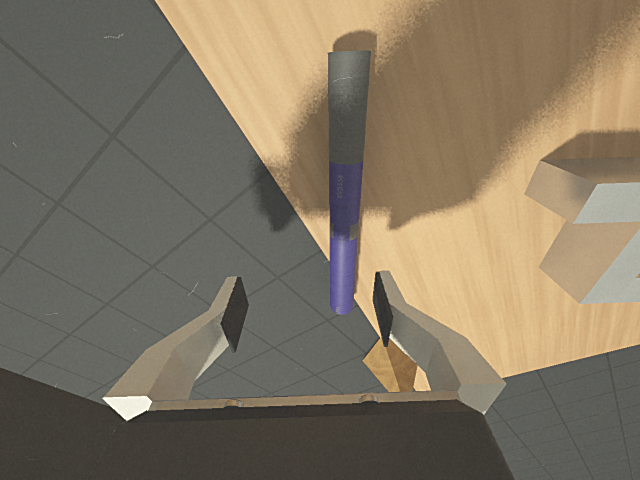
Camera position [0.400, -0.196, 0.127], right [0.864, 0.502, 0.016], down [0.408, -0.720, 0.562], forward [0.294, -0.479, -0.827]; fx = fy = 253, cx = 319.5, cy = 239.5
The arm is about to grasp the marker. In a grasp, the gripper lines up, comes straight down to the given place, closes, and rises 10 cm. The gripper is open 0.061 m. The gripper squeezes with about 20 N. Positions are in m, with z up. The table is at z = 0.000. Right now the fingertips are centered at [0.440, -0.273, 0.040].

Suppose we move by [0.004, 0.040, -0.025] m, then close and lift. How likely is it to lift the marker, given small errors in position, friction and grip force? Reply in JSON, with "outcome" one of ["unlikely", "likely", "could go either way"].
{"outcome": "unlikely"}

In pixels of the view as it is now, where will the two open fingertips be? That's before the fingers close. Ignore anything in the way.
[295, 205] and [420, 200]

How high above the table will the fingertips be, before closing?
0.015 m

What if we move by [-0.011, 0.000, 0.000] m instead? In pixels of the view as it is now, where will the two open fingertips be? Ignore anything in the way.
[222, 282] and [354, 277]

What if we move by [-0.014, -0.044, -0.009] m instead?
[197, 318] and [303, 314]

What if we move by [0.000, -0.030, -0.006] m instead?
[228, 317] and [338, 313]

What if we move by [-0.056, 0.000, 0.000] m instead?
[115, 243] and [263, 237]

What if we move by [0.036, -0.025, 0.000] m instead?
[289, 340] and [398, 336]
